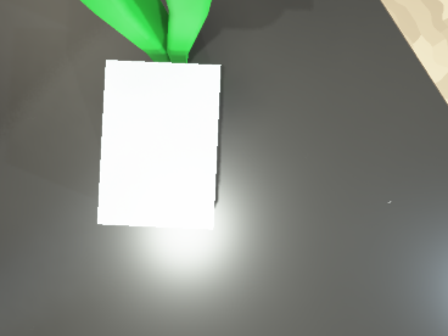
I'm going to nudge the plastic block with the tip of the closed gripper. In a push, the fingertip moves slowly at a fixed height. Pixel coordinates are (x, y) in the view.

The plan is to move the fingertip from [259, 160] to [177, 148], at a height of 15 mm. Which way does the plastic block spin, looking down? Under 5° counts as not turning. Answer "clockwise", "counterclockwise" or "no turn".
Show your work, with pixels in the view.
In the view, it goes mostly left.
The center of mass is at [165, 146].
The push's line passes through the center of mass.
Pushing left, through the center of mass, slides it with almost no turn.
Answer: no turn
